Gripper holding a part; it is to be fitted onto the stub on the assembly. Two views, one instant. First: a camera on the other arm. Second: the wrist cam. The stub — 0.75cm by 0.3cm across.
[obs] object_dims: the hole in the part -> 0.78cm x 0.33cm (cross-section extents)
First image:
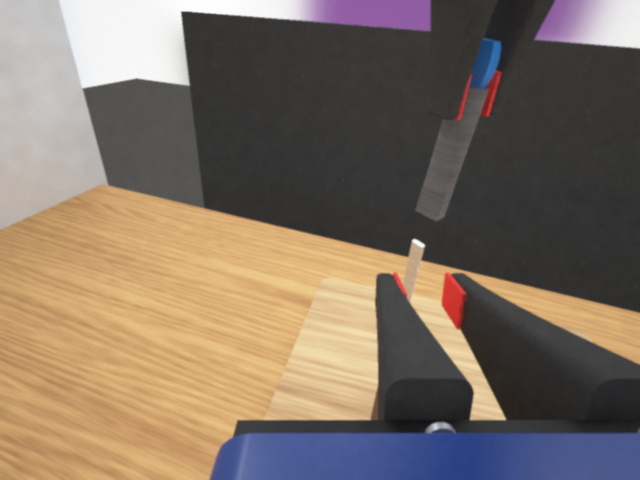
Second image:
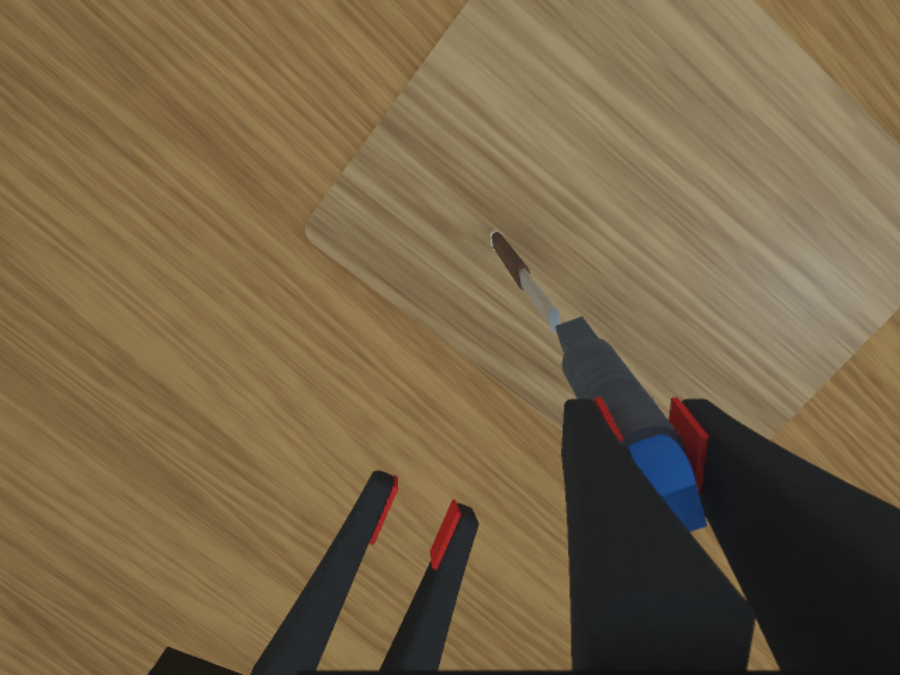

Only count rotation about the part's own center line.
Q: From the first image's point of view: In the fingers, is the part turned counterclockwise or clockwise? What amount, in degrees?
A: 20° counterclockwise
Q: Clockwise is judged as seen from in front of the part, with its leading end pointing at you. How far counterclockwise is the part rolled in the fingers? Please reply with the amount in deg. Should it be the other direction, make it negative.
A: -20
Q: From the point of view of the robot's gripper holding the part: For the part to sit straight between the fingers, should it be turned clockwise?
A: yes
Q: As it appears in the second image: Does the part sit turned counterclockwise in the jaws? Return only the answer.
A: yes
